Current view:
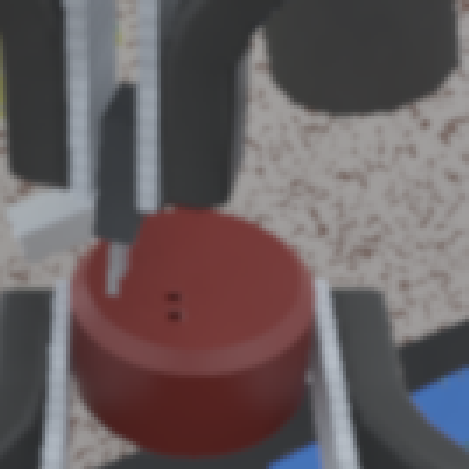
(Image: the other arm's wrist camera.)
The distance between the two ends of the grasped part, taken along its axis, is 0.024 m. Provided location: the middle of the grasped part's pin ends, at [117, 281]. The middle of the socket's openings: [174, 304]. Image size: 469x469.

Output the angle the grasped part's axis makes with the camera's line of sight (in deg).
51.0 degrees
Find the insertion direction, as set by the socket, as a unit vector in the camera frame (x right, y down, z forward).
[0.00, 0.81, 0.59]
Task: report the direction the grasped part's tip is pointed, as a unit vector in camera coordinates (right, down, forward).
[-0.07, 0.83, 0.56]
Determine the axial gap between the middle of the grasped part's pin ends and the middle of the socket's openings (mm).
7.6 mm
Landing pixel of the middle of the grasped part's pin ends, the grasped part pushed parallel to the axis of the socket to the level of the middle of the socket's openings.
[117, 331]
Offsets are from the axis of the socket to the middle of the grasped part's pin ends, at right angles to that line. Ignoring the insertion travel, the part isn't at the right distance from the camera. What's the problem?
It's too close to the camera.
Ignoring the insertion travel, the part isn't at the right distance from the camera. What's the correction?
Move it farther from the camera.
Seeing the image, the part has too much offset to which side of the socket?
The left
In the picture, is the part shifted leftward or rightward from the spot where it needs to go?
It's shifted leftward.
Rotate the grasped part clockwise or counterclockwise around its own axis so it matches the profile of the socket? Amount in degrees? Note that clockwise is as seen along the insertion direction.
Unclear from this view: somewhere between 14.0 degrees clockwise and 18.0 degrees counterclockwise. A closer look or another angle would help.
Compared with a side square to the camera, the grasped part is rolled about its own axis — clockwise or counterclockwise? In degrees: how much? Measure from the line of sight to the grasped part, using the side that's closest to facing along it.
Hard to tell from this view: somewhere between 32.0 degrees clockwise and 0.0 degrees. A closer look or another angle would help.
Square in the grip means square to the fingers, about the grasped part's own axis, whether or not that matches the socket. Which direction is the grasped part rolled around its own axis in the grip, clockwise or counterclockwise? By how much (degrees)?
Unclear from this view: somewhere between 19.0 degrees clockwise and 13.0 degrees counterclockwise. A closer look or another angle would help.
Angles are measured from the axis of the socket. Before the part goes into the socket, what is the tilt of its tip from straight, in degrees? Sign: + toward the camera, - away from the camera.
+2.3°
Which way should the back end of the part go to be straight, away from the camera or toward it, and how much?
Toward the camera, 2.3 degrees.
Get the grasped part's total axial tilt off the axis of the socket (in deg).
4.7 degrees
